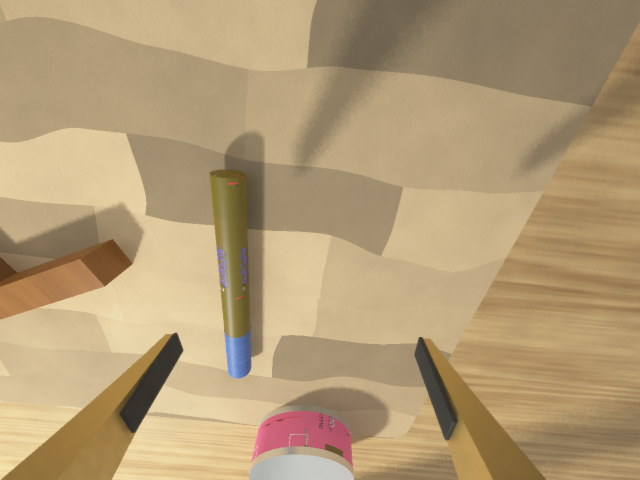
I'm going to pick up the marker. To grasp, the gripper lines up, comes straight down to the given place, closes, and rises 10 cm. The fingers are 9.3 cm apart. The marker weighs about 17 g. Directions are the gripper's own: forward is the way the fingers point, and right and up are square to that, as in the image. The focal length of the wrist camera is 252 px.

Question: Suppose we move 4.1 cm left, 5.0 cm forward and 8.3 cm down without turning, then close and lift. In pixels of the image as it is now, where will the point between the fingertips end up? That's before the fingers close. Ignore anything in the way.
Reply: (252, 364)

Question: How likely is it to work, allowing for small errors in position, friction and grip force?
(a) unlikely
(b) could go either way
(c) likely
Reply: c

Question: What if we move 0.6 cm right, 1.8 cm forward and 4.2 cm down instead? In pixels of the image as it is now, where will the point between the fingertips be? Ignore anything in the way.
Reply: (316, 369)

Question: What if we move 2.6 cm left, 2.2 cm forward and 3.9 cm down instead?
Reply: (257, 358)

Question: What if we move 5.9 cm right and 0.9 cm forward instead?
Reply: (438, 327)
